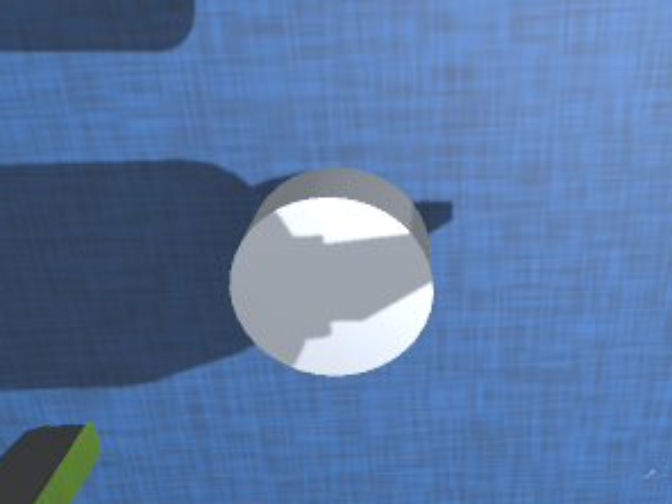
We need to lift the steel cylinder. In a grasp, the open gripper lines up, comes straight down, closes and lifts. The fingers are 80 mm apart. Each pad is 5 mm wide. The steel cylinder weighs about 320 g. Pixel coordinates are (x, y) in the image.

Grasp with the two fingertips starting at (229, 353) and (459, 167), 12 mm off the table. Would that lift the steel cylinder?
Yes.
